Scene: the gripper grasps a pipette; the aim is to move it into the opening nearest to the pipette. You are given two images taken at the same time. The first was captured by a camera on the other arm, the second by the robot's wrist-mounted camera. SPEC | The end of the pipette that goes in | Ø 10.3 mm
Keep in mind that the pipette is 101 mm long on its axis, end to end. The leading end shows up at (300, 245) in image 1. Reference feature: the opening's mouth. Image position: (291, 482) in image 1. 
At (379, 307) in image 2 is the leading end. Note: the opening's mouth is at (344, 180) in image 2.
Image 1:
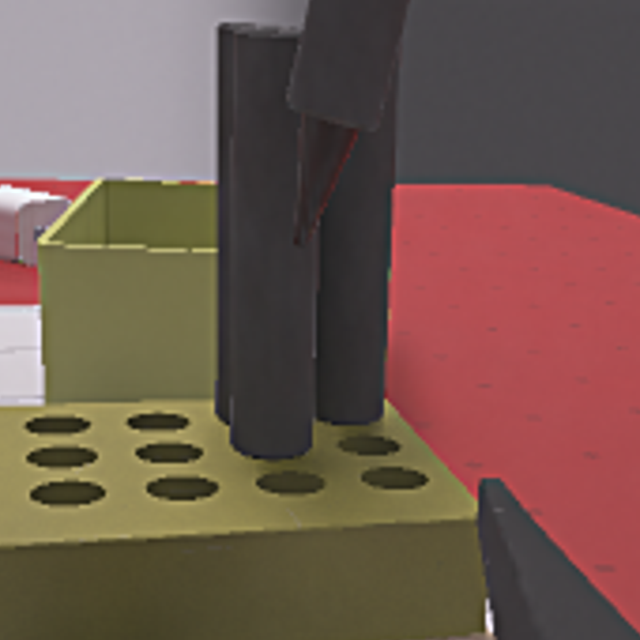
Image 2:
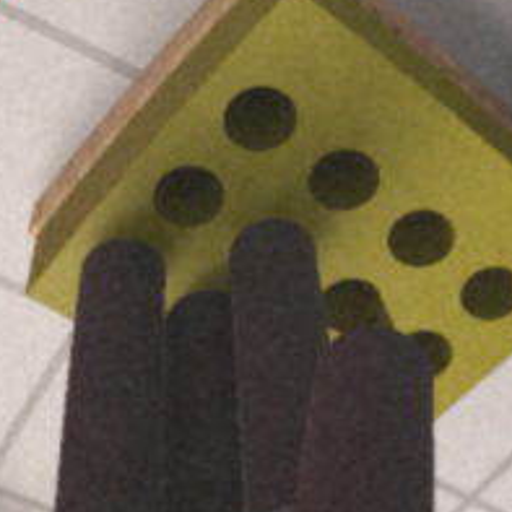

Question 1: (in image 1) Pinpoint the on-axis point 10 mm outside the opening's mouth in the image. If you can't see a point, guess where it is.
(292, 431)

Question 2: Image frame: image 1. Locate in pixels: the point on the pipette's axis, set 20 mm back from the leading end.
(328, 131)

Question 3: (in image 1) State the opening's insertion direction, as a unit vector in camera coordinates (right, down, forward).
[-0.07, 0.94, 0.34]

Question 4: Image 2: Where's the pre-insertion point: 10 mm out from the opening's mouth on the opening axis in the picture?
(349, 206)

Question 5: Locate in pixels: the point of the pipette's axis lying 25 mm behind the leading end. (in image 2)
(373, 386)

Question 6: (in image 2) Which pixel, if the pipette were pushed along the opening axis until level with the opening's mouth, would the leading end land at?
(349, 173)

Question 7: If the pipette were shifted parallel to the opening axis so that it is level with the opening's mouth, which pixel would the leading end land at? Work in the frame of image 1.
(294, 485)

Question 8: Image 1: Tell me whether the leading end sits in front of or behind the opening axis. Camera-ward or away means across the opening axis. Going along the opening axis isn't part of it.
in front

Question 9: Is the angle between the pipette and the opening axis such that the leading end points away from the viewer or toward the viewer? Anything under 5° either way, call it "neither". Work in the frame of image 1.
neither

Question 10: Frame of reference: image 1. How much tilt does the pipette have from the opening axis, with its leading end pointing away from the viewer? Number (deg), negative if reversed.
-2

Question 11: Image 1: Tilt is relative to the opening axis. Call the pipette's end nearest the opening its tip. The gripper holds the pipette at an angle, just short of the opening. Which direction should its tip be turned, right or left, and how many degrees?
Right, 12 degrees

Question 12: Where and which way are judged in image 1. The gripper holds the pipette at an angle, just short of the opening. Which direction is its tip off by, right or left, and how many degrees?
Left, 12 degrees

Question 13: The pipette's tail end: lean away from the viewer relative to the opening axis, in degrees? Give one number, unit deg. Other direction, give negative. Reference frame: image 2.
-10

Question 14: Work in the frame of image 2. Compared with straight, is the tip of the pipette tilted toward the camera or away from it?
The tip is tilted 10° away from the camera.
